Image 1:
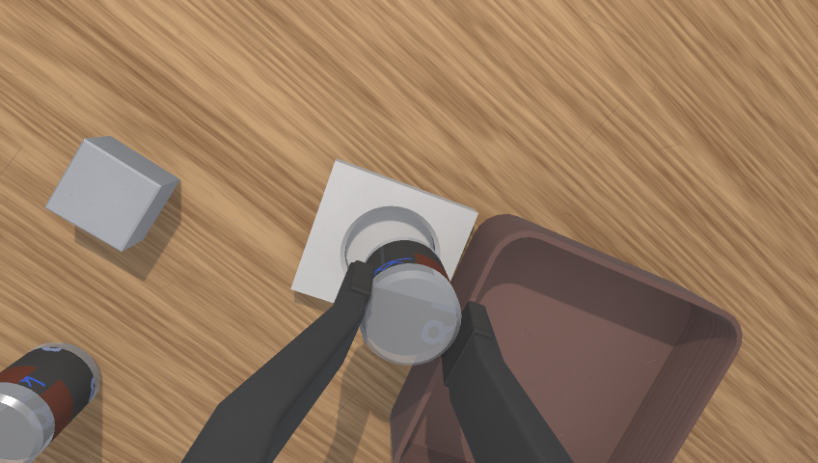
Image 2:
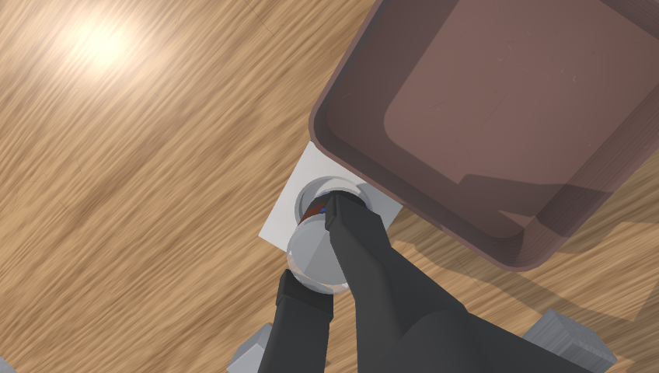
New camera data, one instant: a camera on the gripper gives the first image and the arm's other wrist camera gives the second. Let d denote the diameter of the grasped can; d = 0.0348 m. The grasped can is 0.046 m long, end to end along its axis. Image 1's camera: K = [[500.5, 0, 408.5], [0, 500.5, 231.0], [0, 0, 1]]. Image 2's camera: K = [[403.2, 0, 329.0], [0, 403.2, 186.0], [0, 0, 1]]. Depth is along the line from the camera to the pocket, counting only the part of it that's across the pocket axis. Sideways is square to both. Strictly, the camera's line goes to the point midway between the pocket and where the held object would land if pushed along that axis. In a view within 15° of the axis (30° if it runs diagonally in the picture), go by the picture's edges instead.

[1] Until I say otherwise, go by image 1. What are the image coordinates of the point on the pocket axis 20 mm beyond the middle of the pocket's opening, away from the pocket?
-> [392, 269]

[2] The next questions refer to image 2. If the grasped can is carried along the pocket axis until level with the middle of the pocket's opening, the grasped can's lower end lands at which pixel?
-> [343, 208]

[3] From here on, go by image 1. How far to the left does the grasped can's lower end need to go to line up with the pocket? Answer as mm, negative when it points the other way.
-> 3

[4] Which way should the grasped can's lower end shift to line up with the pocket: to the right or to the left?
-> Left

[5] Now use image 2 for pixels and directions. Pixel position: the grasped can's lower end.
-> [340, 217]

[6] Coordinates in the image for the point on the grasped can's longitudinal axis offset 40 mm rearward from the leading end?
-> [328, 253]

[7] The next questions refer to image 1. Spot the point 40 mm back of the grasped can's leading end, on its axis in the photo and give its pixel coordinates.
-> [409, 313]

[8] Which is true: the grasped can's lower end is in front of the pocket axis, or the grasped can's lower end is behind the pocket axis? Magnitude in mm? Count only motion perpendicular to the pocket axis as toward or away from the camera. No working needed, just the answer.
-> Behind, 6 mm

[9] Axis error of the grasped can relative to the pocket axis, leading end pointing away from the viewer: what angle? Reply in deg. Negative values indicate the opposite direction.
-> -1

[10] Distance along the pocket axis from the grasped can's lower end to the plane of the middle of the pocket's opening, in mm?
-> 12 mm

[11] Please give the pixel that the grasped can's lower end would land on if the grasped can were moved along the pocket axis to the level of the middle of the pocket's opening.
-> [400, 266]

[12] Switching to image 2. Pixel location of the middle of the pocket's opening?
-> [333, 214]

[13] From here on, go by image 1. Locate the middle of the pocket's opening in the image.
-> [390, 255]

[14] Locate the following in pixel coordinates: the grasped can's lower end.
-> [402, 275]

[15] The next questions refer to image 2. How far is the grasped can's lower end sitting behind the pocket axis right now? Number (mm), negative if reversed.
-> -5

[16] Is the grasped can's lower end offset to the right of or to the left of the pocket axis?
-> Right

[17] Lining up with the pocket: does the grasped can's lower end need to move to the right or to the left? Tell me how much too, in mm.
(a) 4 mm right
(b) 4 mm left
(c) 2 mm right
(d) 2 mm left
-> b
